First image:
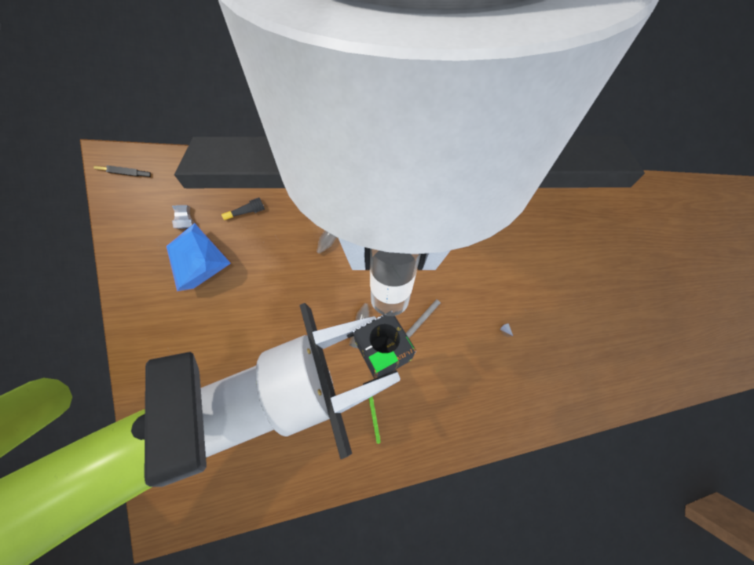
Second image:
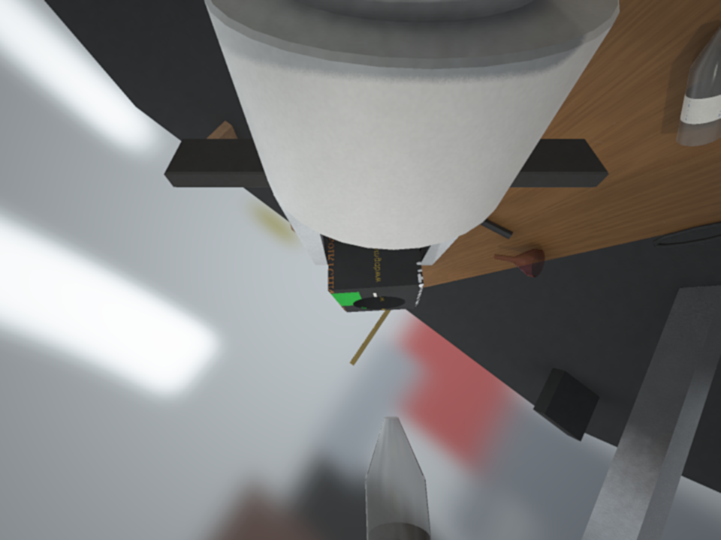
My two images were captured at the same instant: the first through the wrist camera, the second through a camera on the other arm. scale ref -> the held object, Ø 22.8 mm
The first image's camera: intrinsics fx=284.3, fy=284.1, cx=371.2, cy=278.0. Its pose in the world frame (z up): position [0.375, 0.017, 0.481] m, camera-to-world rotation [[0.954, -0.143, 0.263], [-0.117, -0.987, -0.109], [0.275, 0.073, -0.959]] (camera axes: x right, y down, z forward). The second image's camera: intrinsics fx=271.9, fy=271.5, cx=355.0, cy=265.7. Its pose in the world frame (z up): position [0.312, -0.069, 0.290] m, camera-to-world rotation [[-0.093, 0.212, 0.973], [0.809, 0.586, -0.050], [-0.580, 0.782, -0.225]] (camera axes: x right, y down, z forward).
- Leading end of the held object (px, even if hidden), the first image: (388, 311)
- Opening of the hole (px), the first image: (384, 338)
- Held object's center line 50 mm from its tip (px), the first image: (392, 273)
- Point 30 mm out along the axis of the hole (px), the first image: (386, 325)
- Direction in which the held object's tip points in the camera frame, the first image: [0.01, 0.49, 0.87]
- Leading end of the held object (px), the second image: (391, 417)
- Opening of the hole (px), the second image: (379, 303)
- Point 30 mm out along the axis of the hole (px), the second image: (382, 372)
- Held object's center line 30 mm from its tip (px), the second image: (397, 509)
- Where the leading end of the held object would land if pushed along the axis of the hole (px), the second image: (384, 304)
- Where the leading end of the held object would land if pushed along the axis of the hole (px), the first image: (385, 334)
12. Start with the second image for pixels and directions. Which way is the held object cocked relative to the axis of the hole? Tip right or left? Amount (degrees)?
0.0 degrees
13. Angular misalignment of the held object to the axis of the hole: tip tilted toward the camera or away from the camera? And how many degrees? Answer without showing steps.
0.0 degrees
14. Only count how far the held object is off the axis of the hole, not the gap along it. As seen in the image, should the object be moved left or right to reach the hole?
Left
